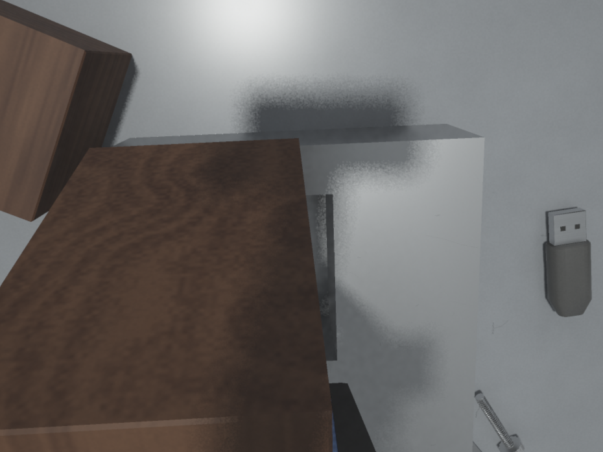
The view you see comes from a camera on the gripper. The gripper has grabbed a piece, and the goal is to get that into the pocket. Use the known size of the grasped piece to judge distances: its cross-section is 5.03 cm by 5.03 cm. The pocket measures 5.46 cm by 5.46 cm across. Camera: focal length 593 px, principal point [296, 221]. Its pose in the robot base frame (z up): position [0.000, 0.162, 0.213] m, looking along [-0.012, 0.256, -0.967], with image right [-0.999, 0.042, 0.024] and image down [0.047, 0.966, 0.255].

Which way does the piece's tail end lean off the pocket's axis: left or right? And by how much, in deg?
5 degrees right

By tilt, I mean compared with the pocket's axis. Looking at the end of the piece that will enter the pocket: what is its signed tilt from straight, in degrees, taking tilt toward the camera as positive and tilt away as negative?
15°

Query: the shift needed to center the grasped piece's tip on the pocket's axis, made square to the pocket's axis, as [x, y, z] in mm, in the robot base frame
[-8.0, 23.6, 0.0]

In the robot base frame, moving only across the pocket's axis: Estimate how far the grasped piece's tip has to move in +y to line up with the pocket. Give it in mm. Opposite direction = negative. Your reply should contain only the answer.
24

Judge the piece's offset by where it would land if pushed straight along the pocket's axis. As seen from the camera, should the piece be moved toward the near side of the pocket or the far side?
far

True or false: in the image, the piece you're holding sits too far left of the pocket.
True

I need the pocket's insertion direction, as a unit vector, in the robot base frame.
[0.00, 0.00, -1.00]

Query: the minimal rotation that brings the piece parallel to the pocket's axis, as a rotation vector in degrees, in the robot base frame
[16, 1, 0]

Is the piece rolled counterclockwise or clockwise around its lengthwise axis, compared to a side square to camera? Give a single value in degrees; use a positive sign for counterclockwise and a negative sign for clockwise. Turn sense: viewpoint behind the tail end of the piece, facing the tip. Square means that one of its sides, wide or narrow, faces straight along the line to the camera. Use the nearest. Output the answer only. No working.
14
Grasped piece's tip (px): [206, 231]
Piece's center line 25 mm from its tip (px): [196, 288]
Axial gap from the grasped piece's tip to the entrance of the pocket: 21 mm
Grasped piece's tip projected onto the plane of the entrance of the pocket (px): [215, 211]
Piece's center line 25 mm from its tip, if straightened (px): [192, 261]
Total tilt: 16 degrees
